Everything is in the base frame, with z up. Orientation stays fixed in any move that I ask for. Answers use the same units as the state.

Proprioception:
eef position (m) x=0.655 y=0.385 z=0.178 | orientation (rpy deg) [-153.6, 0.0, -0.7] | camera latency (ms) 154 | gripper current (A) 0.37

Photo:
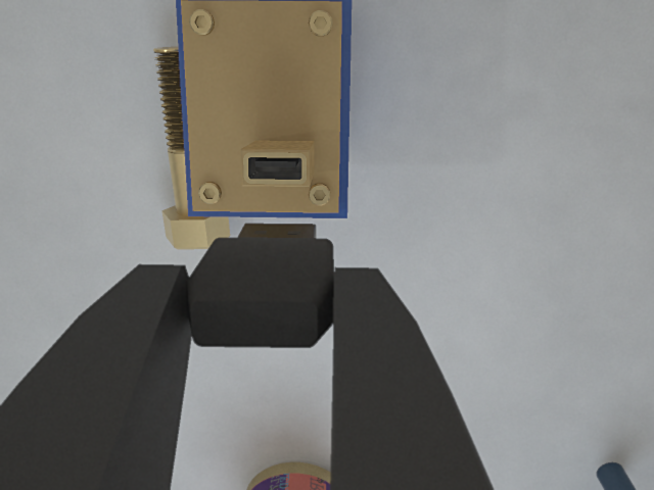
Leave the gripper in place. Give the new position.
x=0.655 y=0.385 z=0.178
